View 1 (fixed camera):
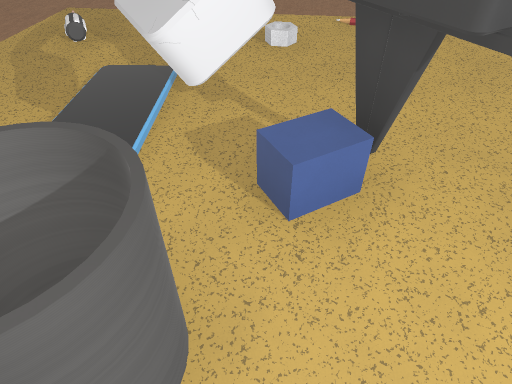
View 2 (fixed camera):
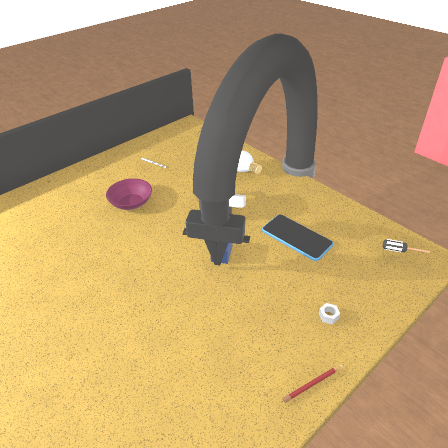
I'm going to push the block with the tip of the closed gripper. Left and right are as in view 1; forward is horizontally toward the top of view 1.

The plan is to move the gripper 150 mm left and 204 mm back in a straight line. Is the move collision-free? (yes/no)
no
